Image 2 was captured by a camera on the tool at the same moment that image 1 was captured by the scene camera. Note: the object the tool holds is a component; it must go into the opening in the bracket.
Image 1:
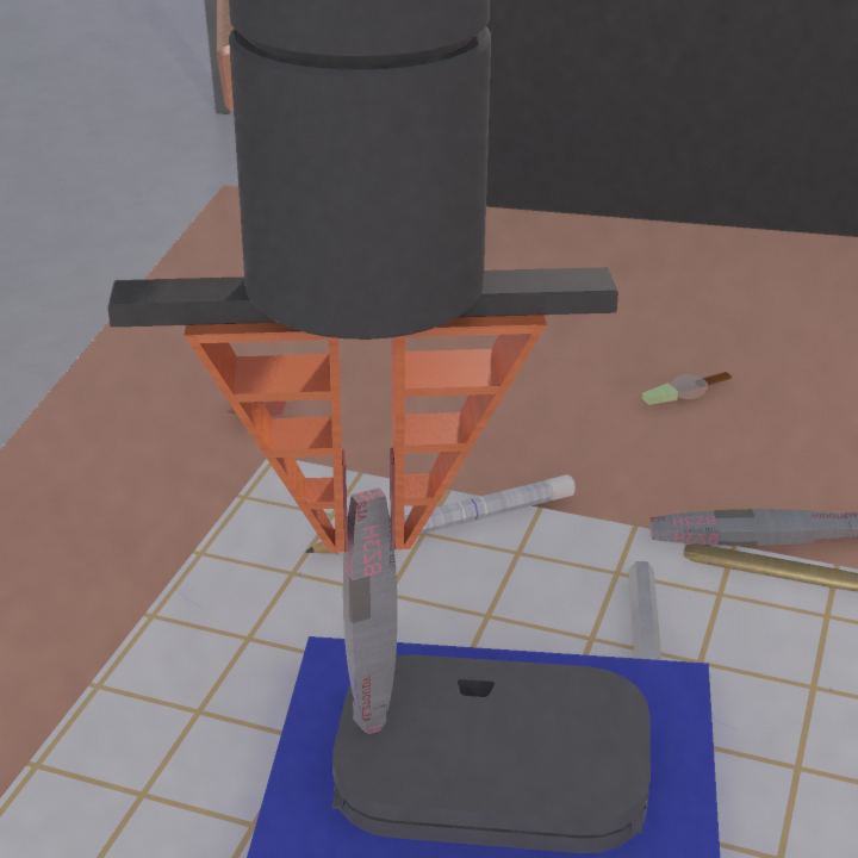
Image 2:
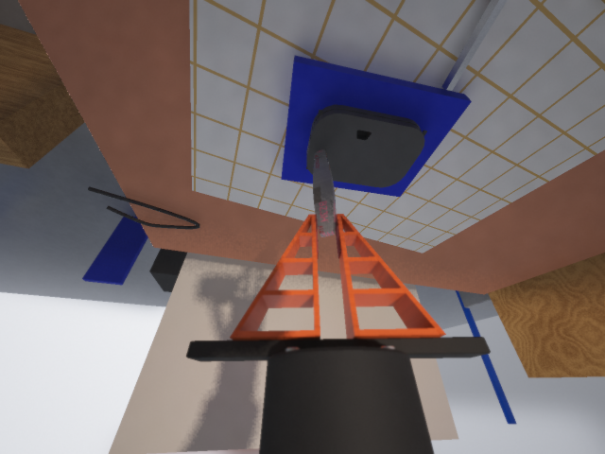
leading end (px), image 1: (372, 728)
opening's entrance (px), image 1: (475, 687)
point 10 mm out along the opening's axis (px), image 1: (475, 662)
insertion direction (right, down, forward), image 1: [0.02, 0.83, 0.55]
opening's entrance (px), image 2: (362, 135)
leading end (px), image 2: (320, 152)
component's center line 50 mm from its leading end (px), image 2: (324, 195)
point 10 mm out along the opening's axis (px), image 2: (364, 143)
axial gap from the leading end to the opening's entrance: 0.3 mm
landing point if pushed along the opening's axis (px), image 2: (320, 151)
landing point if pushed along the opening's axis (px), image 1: (372, 729)

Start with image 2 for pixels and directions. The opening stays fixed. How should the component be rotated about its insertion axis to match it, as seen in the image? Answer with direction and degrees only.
clockwise 32 degrees

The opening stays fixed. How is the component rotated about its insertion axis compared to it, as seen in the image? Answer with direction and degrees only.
counterclockwise 32 degrees

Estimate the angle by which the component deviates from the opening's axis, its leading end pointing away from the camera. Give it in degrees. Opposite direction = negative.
1

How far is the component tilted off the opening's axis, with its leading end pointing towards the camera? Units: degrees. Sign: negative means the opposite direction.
-1

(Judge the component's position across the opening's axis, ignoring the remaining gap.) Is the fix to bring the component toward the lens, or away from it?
Toward the lens, 7.1 mm.

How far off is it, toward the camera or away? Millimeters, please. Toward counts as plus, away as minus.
-7.1 mm
